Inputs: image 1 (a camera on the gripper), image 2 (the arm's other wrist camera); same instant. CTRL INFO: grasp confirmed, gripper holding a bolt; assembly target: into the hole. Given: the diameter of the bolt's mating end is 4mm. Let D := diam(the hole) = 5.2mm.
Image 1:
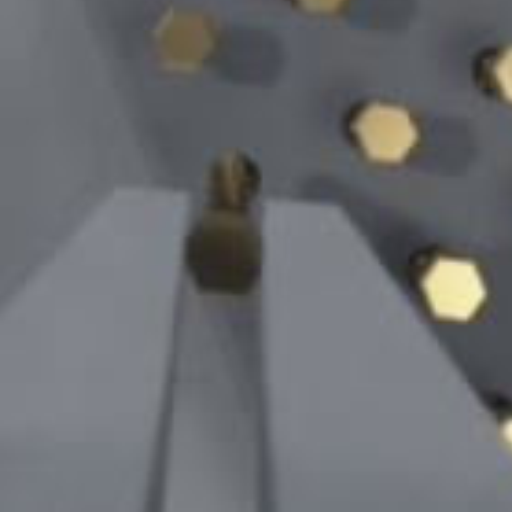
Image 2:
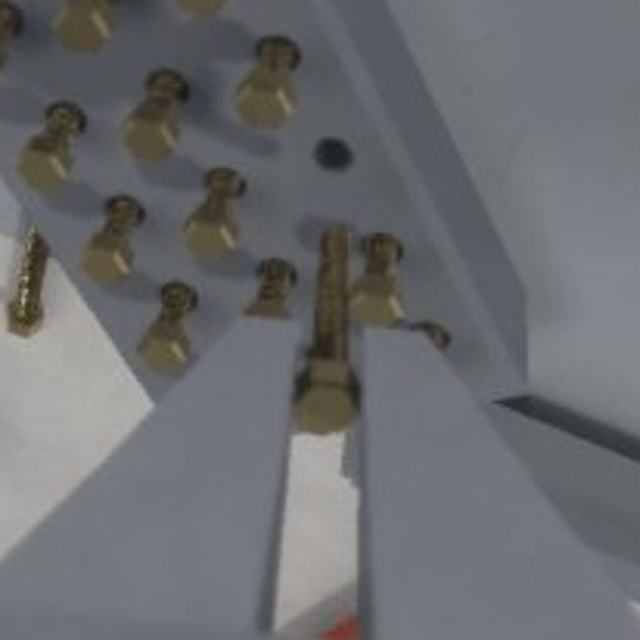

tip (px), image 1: (229,173)
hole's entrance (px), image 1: (239,180)
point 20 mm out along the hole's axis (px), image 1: (254,199)
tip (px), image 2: (336,238)
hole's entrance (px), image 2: (331,156)
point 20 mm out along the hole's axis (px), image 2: (312,263)
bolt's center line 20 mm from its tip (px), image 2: (330,344)
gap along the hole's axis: 13.5 mm
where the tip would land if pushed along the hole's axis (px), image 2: (347,168)
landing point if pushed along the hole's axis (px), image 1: (221,163)
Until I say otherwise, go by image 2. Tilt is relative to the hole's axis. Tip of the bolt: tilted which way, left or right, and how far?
3.2° to the left
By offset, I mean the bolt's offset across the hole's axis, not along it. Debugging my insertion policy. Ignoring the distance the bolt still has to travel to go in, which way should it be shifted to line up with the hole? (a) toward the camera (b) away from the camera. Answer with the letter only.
a
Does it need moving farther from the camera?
No.
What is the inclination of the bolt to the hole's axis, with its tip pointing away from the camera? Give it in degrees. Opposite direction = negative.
+9.3
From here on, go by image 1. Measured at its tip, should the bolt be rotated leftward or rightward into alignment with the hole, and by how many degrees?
Leftward, 4.6°
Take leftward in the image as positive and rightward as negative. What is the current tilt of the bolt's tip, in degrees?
-4.6°
